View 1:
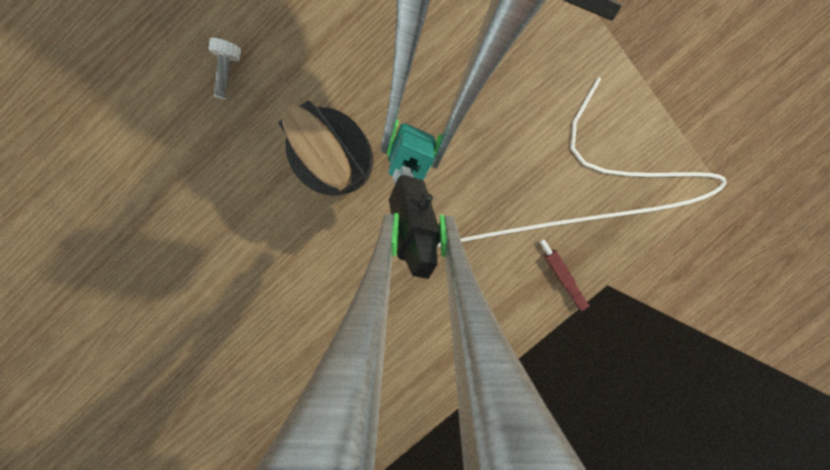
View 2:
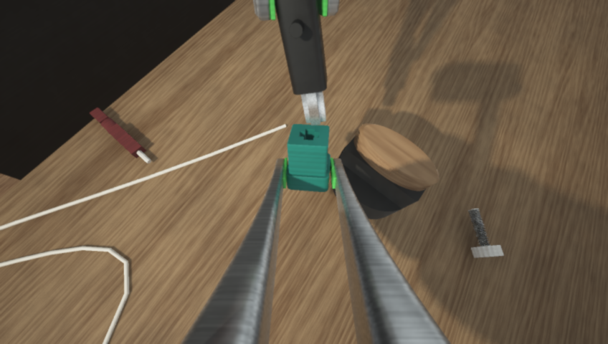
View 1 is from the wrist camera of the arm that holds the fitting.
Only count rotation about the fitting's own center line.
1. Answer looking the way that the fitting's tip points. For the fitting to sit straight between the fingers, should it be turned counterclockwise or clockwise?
Counterclockwise
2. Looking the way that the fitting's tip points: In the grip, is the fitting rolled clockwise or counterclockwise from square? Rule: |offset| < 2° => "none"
Clockwise
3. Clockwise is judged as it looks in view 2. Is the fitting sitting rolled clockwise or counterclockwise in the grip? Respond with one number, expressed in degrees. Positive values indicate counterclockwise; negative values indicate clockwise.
-22
